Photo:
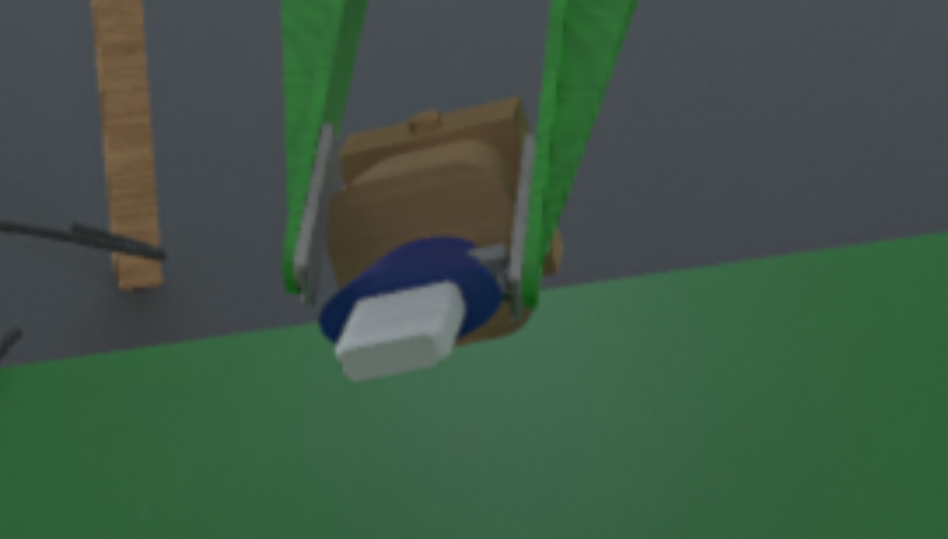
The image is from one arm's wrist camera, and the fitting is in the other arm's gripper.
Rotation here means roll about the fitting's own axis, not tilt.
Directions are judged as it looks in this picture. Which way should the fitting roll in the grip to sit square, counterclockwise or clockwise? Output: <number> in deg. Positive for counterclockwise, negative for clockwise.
-17
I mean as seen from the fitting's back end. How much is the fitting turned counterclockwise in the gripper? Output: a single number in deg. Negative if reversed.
-17
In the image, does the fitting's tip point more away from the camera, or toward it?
Toward
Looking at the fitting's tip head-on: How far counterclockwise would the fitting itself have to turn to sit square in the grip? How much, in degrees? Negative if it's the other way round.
-17
